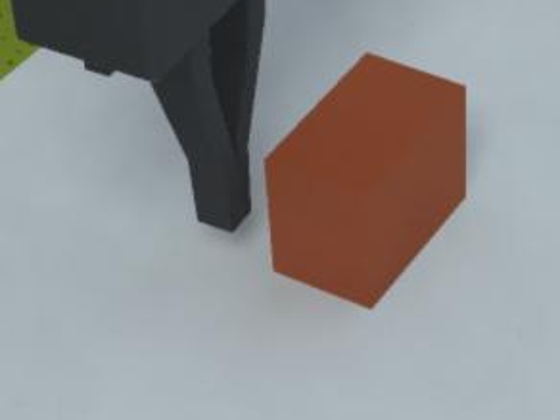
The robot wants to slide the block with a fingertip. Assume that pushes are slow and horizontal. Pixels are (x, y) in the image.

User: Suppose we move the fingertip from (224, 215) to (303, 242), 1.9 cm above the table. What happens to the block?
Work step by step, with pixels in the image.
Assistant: In the image, it goes mostly right.
The center of mass is at (369, 178). Projected to the push's height, it's at (369, 194).
The push's line passes below the center of mass.
Pushing right, below the center of mass, turns it counterclockwise.
Answer: It slides, and turns counterclockwise by about 25° (seen from above).
